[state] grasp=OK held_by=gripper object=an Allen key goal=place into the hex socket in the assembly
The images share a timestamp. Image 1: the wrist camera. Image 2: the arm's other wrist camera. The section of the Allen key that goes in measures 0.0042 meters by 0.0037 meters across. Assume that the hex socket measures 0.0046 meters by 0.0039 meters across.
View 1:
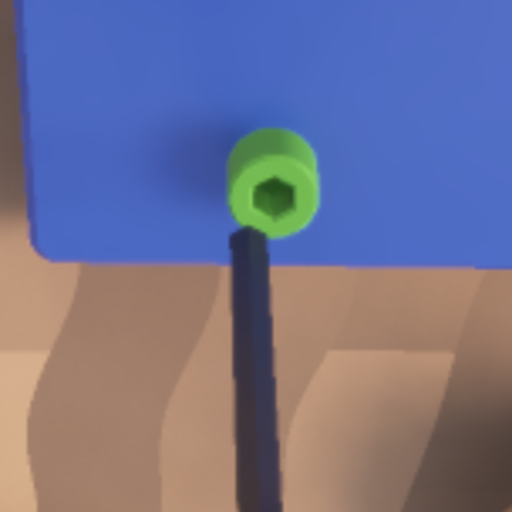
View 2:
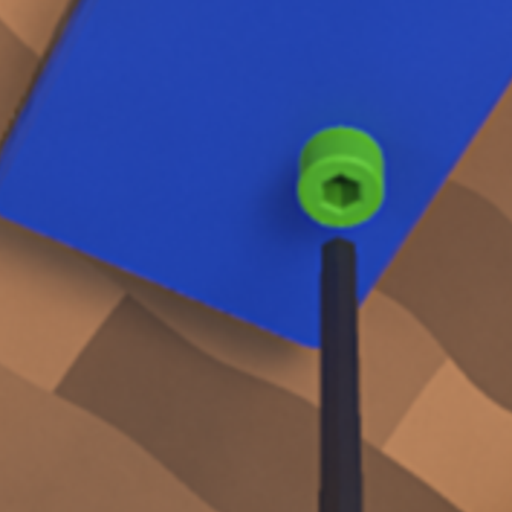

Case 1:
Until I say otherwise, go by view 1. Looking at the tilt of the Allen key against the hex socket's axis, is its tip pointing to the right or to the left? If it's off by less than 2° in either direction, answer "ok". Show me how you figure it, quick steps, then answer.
Tip at (248, 242)
30 mm back along its center line: (255, 423)
If it were straight, that would be at (252, 420)
The difference has a component of 3.1 px to the right
At about 11.64 px/mm, that's 3.1 / 11.64 = 0.3 mm
Its back end leans asin(0.3 / 30) = 1° that way, so its tip points to the left
=> ok
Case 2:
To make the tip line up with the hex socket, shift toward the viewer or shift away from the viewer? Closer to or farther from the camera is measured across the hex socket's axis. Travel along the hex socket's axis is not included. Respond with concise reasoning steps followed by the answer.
View 1: tip at (248, 242), hex socket at (273, 199)
View 2: tip at (338, 251), hex socket at (340, 193)
Let g be the gap along the axis, d the offset away from view 1's camera, and s the offset to the right in view 1
s ≈ -2.6 mm
In view 1 it looks 4.0 mm out along the axis: 0.48 g + 0.88 d + 0.01 s = 4.0
In view 2 it looks -0.1 mm across the axis (right is positive): 0.91 d + 0.41 s = -0.1
Solving: g = 6.4 mm, d = 1.1 mm
=> toward
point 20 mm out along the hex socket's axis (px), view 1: (277, 306)
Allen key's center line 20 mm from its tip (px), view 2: (339, 376)
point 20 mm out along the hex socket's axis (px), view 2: (339, 310)
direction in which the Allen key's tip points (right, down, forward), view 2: [-0.01, -0.48, 0.88]
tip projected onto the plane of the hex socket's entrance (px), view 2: (339, 215)
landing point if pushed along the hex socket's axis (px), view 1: (247, 209)
